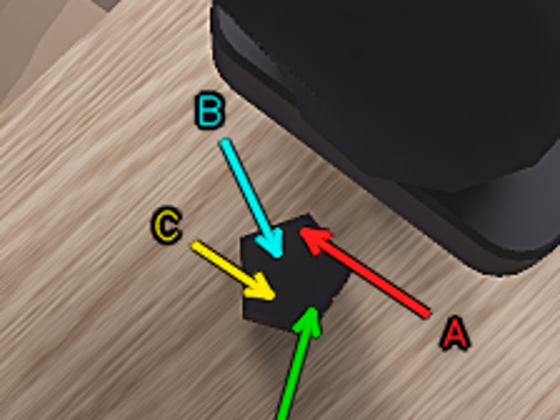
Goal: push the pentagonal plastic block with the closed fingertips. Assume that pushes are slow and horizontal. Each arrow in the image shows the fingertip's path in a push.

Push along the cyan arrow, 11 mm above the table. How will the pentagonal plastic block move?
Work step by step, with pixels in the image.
The push goes from (224, 142) to (277, 253).
In the image, it goes mostly down.
The center of mass is at (290, 277).
The push's line passes through the center of mass.
Pushing down, through the center of mass, slides it with almost no turn.
Answer: It slides along with almost no turn.
